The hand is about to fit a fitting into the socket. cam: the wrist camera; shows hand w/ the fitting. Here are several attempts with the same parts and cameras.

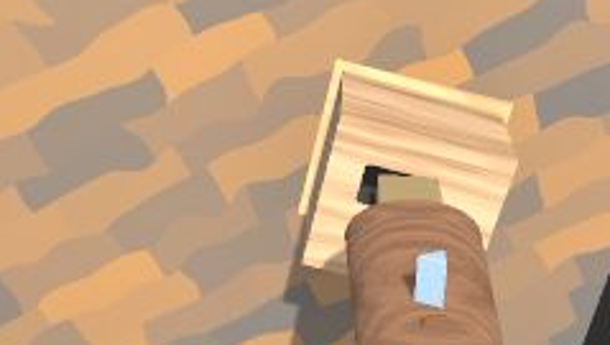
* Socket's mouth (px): [391, 190]

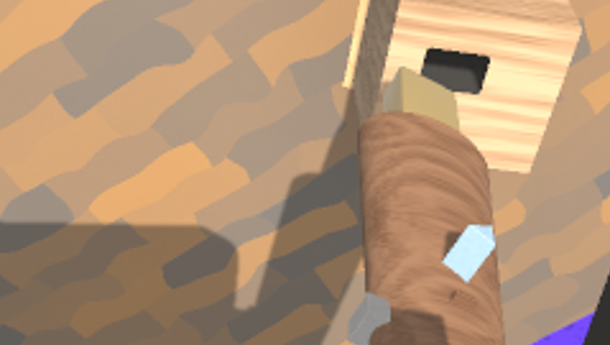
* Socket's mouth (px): [454, 71]

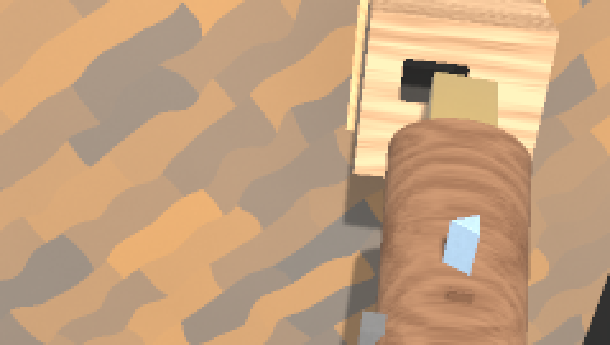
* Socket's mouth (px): [433, 83]

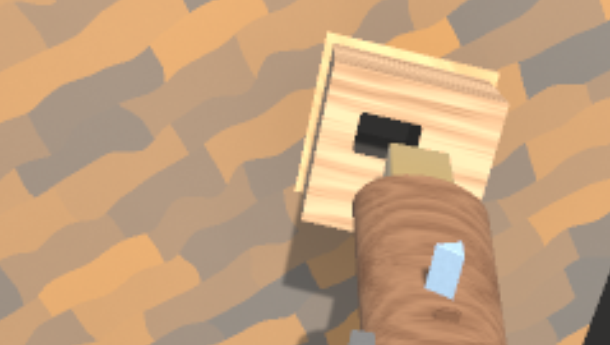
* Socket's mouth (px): [387, 139]

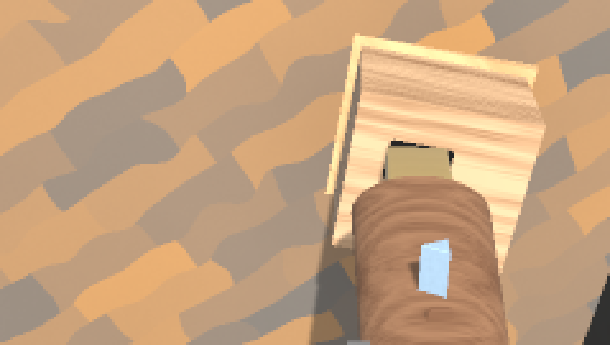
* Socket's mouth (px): [418, 165]

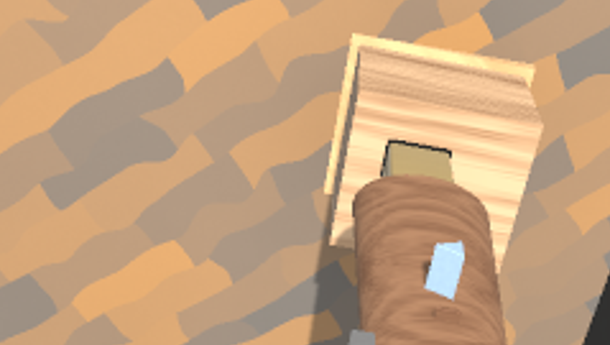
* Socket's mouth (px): [415, 164]

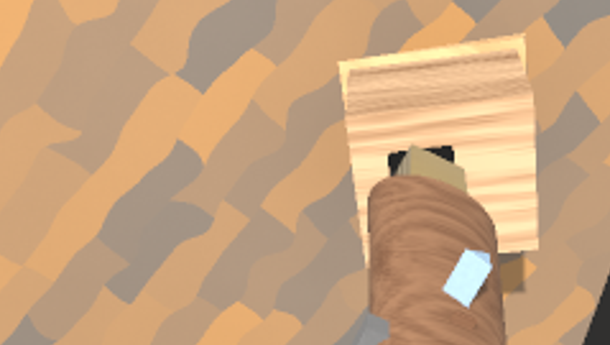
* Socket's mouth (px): [421, 169]

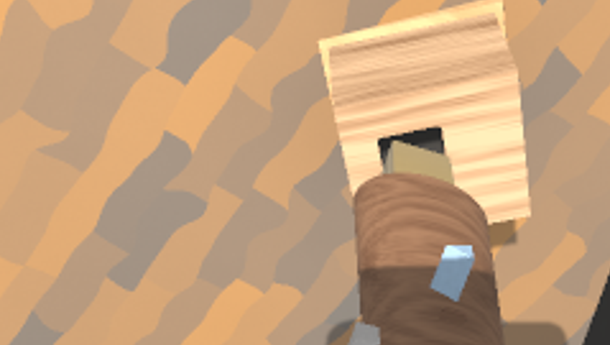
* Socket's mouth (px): [412, 150]
